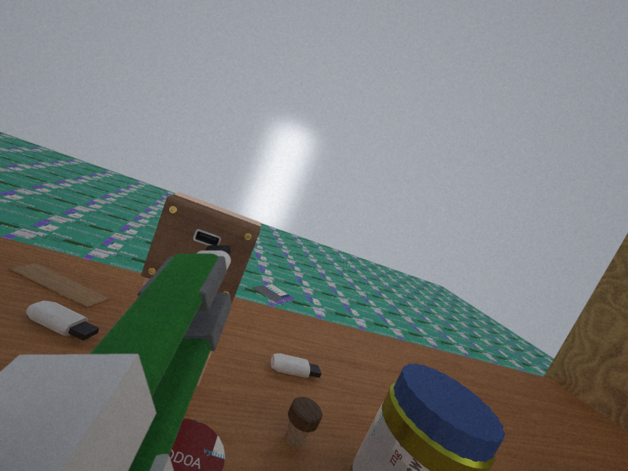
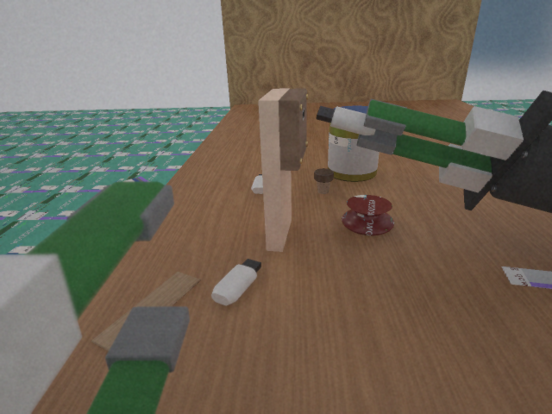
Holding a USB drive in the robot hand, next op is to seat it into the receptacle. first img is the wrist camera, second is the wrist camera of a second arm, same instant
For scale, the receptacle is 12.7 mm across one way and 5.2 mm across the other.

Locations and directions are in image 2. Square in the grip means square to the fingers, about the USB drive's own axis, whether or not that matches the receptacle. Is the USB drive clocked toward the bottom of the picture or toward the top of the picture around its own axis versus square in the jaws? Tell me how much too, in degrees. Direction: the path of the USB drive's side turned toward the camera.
0°
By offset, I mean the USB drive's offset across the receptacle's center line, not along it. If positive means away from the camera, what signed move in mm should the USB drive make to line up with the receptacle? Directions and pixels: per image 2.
-8.6 mm
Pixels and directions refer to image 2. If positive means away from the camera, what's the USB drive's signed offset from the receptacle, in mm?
+8.6 mm
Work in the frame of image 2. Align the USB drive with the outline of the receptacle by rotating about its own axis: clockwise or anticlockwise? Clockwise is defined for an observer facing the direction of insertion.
clockwise
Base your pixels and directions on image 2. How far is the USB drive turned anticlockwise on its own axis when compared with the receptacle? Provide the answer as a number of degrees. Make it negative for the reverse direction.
24
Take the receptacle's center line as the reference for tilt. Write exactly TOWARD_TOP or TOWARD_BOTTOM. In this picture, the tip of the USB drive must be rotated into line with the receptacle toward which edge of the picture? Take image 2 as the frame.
TOWARD_BOTTOM
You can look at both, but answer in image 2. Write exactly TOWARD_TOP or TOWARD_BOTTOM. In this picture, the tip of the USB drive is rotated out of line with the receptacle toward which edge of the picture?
TOWARD_TOP
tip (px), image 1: (219, 248)
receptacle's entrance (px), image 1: (207, 238)
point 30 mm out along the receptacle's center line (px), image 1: (196, 253)
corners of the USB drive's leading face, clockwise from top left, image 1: (208, 244), (230, 244), (231, 252), (209, 252)
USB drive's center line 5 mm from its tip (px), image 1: (217, 252)
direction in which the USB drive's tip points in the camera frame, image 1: [0.01, -0.40, 0.92]
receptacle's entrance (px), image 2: (303, 114)
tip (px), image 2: (318, 112)
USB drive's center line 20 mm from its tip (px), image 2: (343, 118)
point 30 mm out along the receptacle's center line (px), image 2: (344, 114)
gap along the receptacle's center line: 10.2 mm
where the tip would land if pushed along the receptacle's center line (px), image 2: (304, 112)
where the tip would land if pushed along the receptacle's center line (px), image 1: (222, 244)
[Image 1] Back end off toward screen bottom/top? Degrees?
Toward screen bottom, 11°
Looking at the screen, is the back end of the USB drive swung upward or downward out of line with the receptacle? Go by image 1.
downward
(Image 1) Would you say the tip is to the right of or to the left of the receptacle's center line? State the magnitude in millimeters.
8.1 mm right
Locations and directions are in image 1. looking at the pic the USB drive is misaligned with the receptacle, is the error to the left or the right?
to the right
